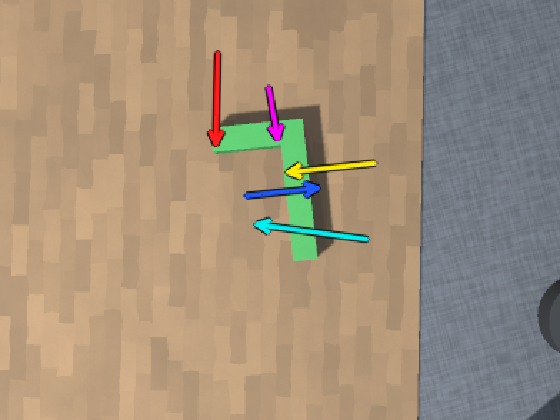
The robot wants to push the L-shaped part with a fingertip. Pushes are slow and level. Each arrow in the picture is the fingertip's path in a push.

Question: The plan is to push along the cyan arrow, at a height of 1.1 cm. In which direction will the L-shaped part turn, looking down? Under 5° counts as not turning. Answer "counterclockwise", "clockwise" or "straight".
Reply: clockwise
